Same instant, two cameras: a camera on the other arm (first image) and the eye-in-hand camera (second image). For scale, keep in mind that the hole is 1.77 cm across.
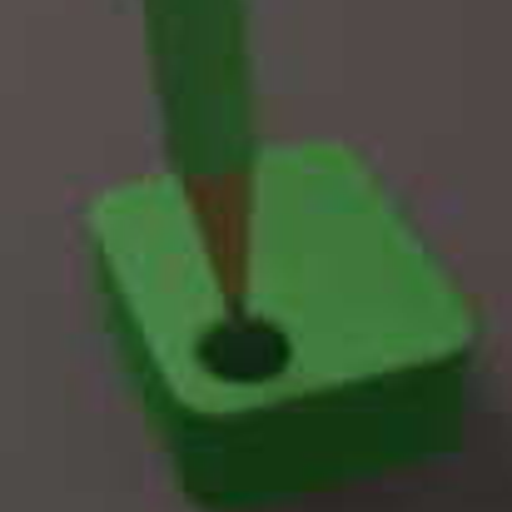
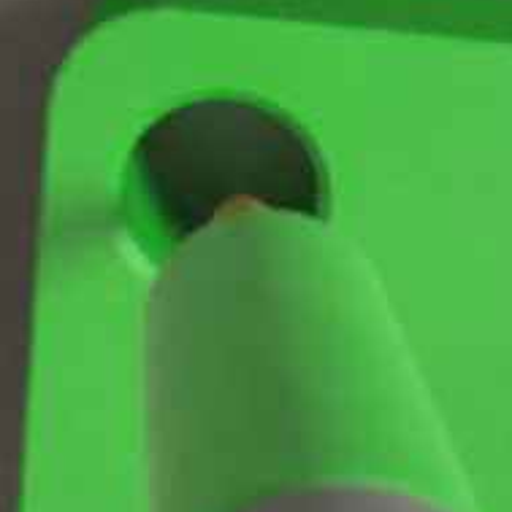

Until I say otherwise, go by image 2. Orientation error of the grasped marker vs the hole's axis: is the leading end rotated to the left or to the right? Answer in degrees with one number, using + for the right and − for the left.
-5
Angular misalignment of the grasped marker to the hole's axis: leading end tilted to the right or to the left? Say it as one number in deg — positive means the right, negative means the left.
-5
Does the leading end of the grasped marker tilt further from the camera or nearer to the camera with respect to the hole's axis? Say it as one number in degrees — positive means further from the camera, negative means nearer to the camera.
4
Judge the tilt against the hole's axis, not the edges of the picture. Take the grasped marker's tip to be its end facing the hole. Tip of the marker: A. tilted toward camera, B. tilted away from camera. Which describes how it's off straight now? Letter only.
B
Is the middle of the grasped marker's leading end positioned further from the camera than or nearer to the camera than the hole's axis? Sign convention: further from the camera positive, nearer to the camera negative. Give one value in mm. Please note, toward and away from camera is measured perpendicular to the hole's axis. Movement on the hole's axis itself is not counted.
-0.6
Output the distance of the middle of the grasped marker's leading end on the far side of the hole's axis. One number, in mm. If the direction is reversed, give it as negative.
-0.6
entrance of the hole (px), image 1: (245, 347)
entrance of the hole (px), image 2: (218, 198)
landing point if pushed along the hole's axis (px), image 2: (237, 195)
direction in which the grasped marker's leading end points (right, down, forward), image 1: [0.06, 0.72, 0.69]
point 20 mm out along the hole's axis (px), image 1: (242, 264)
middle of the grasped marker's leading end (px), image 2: (236, 201)
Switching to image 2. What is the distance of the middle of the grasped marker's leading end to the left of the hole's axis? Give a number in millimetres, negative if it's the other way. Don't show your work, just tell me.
-1.6
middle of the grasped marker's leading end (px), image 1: (240, 335)
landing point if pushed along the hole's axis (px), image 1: (240, 342)
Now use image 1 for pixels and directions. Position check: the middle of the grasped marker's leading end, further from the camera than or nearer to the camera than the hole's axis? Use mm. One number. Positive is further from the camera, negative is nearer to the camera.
1.4
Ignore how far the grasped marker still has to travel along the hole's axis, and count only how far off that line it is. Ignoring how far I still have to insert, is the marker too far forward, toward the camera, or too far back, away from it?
It's too far back.
